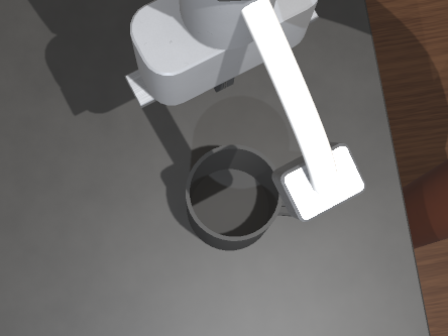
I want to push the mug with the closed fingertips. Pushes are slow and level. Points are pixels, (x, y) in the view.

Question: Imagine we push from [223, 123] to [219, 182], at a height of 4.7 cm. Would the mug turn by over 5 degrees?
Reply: Yes.
